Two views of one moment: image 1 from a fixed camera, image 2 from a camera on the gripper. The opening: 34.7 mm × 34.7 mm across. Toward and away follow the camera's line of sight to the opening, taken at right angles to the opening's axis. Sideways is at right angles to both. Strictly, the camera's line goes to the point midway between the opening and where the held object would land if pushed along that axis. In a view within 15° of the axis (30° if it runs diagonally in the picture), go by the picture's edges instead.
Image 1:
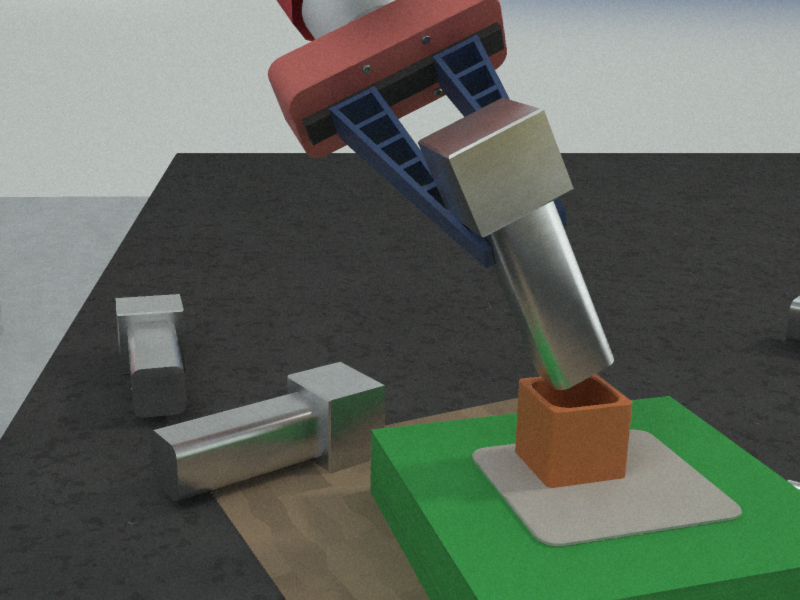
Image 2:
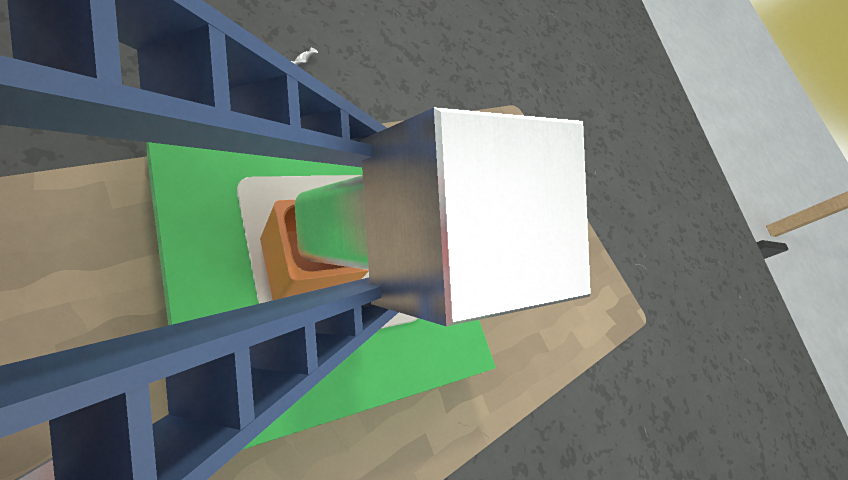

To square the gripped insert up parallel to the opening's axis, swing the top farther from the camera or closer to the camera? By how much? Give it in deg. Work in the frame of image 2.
Farther, 20°
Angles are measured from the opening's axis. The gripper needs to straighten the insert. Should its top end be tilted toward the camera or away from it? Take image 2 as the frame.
away
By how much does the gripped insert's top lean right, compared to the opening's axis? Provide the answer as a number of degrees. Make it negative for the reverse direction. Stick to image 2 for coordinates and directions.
16
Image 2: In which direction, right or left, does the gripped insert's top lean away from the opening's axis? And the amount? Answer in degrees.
Right, 16°
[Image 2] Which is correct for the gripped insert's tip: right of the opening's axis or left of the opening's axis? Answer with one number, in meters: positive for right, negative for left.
-0.0005
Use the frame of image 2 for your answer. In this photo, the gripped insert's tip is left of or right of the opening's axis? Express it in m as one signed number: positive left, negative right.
0.0005
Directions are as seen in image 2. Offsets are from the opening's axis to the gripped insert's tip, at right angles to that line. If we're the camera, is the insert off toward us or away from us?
toward us
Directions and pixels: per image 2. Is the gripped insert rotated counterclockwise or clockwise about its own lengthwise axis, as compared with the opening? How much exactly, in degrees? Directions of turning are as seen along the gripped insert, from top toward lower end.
Clockwise, 1°
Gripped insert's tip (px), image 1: x=574, y=364
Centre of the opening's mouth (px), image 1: x=574, y=390
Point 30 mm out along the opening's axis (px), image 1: x=579, y=332
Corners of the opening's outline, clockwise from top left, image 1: x=526, y=380, x=590, y=374, x=624, y=401, x=557, y=408
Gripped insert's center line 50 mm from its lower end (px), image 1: x=538, y=276
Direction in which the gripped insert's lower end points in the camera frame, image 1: [0.40, 0.84, 0.38]
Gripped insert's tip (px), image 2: x=330, y=224
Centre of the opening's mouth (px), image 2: x=324, y=235
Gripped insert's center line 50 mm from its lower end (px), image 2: x=377, y=222
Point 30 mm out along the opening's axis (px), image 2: x=344, y=206
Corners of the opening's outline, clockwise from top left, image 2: x=281, y=206, x=348, y=202, x=365, y=263, x=297, y=272
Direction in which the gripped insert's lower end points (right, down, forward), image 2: [-0.52, -0.01, 0.85]
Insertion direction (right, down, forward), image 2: [-0.45, 0.42, 0.79]
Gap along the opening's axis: 0.0129 m
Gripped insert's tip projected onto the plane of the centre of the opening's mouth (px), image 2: x=322, y=236
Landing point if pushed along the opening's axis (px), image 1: x=572, y=389
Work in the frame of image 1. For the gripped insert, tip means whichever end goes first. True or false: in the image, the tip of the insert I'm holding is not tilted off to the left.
True
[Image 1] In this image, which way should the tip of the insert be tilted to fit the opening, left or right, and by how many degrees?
Left, 23 degrees
